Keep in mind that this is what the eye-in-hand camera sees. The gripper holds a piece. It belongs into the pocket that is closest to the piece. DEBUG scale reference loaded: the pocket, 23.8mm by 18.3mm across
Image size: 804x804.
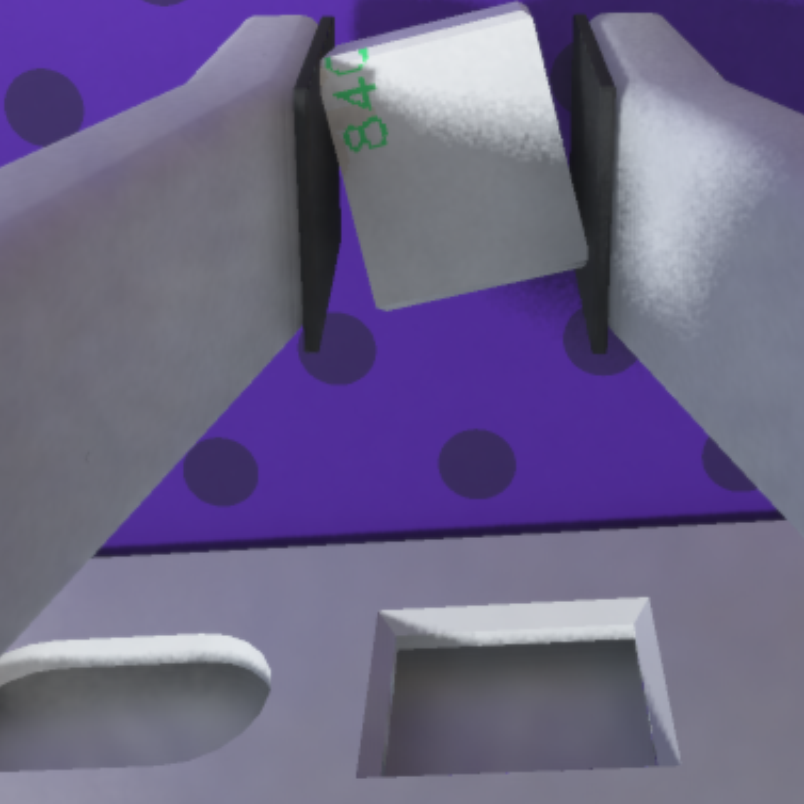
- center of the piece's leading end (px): (484, 270)
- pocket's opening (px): (514, 680)
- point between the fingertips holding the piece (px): (453, 129)
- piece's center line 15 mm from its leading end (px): (442, 101)
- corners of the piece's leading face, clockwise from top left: (395, 273), (573, 232), (583, 266), (386, 311)
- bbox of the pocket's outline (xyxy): [378, 609, 656, 761]
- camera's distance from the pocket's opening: 13.0 cm
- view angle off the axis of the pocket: 51°
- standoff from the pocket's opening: 40.4 mm
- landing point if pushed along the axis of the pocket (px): (524, 678)
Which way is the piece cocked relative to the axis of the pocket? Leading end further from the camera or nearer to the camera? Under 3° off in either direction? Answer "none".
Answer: nearer
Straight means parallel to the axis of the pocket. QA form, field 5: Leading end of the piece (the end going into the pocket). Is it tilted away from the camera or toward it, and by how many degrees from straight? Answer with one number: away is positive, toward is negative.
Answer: -7°
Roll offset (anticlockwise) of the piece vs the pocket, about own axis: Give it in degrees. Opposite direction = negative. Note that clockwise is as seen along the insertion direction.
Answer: +1
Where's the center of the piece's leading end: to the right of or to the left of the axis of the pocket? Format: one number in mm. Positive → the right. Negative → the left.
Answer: +0.9
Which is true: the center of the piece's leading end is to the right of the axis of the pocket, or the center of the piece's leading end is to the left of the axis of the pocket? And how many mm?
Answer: right, 0.9 mm
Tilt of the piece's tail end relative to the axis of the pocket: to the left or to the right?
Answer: left
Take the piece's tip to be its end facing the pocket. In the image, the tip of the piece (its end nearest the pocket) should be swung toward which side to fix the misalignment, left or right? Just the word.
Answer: left
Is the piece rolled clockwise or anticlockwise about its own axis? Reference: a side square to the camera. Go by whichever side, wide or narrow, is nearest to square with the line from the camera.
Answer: clockwise
